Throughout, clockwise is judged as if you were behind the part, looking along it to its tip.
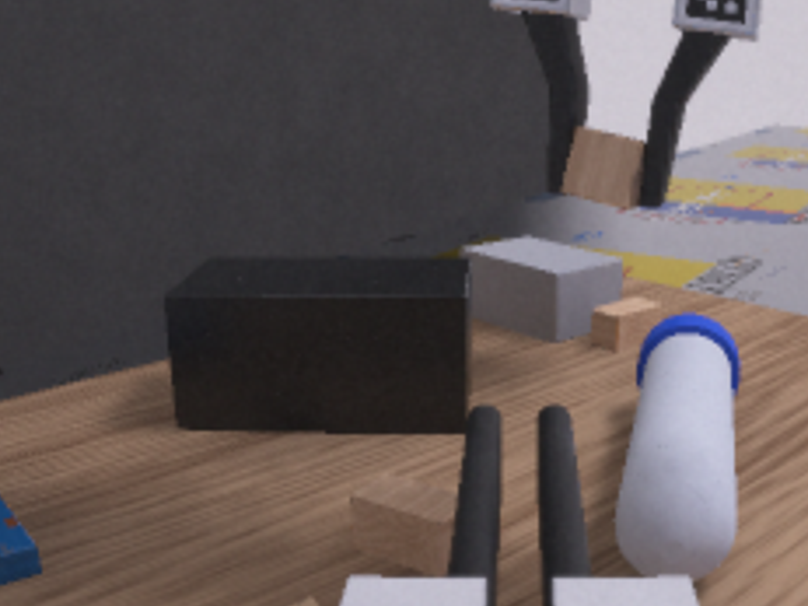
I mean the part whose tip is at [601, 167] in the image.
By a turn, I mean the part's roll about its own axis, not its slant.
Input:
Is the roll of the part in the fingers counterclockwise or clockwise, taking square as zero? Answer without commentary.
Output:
Counterclockwise

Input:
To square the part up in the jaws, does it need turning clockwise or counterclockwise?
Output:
Clockwise
